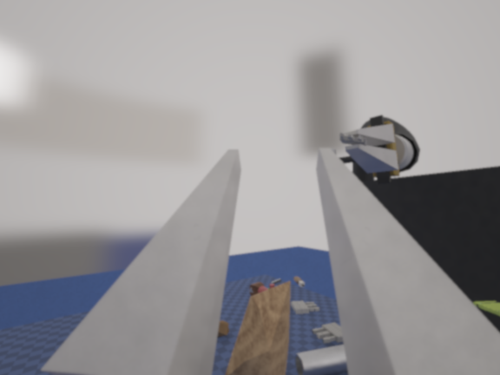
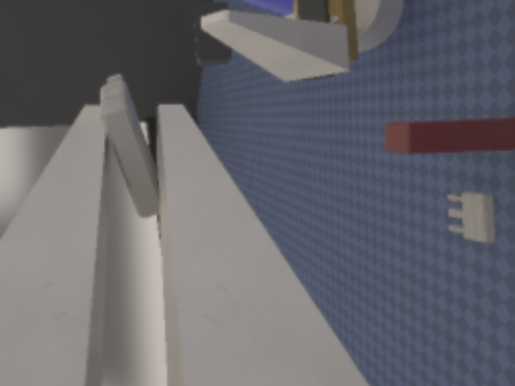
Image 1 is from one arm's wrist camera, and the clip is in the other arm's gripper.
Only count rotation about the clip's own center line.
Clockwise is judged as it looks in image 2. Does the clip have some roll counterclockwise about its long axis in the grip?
Yes
